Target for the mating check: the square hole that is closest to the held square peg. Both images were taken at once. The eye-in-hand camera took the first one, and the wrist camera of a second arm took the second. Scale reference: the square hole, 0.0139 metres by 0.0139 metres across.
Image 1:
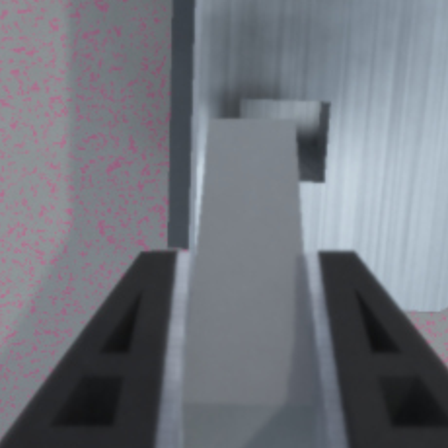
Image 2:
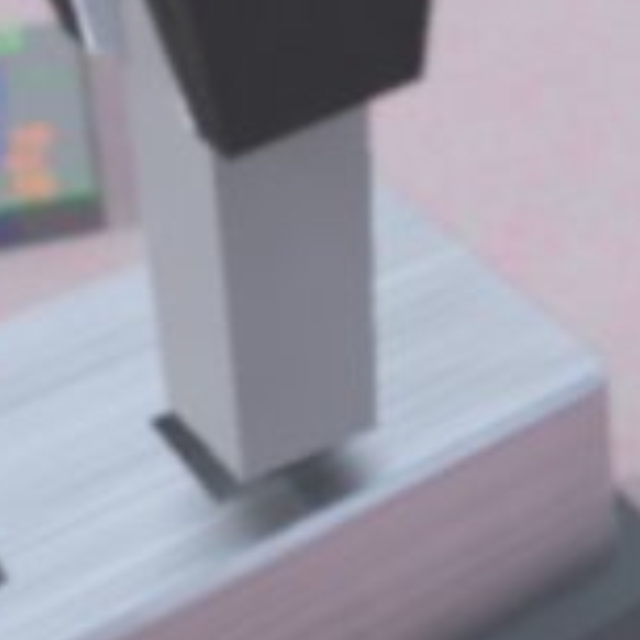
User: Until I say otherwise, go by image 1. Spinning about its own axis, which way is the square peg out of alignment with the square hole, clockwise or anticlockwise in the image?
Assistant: It's out anticlockwise.
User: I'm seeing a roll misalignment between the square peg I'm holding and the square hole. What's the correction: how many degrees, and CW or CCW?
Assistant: 3° CW
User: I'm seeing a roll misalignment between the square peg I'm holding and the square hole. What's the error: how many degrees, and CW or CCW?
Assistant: 3° CCW
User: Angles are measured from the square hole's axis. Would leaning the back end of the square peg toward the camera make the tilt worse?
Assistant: No
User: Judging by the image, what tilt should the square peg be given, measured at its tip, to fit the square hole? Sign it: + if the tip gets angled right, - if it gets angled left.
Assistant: -2°
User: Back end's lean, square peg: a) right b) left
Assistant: b
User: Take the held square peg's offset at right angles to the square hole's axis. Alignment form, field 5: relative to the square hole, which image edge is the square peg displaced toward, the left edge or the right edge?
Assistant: Left edge
